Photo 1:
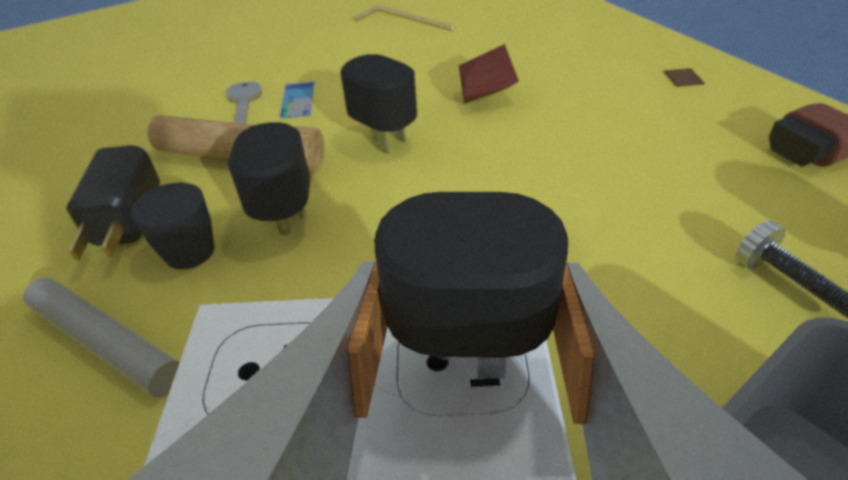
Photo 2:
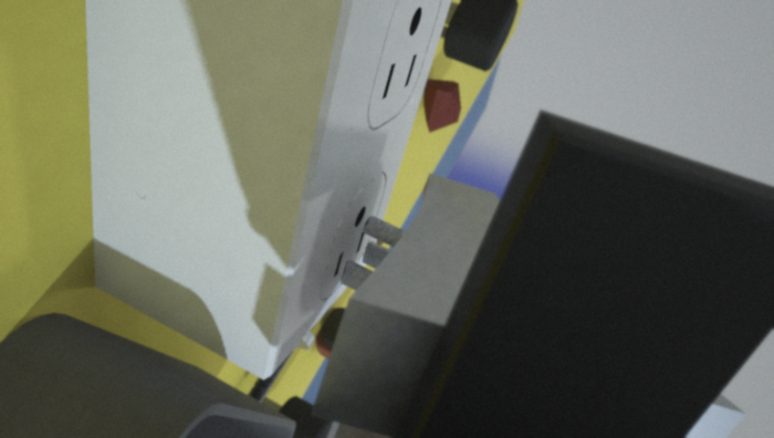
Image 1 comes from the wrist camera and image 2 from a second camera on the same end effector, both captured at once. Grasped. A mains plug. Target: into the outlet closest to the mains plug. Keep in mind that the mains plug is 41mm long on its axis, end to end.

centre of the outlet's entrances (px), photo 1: (461, 360)
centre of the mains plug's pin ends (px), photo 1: (469, 353)
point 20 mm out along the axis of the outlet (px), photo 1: (461, 307)
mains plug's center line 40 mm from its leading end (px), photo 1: (470, 233)
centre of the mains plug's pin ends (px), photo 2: (360, 243)
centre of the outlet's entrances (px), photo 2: (354, 236)
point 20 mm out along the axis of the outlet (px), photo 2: (428, 271)
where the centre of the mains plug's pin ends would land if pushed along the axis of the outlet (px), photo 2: (354, 240)
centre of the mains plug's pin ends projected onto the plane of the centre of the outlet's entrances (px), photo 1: (469, 357)
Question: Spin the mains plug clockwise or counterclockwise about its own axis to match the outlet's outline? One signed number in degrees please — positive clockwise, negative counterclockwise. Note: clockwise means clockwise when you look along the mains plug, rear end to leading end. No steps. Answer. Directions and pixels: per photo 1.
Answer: -5
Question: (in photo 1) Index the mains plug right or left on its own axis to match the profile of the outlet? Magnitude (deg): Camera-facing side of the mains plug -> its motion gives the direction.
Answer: right, 5°
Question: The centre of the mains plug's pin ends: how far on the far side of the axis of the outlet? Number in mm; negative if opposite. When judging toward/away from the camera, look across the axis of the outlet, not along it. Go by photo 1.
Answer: 1.1
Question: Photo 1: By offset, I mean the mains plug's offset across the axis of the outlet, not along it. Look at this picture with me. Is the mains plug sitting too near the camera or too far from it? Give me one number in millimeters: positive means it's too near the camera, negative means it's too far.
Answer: -1.1 mm
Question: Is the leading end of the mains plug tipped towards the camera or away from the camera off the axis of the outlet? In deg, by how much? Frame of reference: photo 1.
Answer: away, 1°
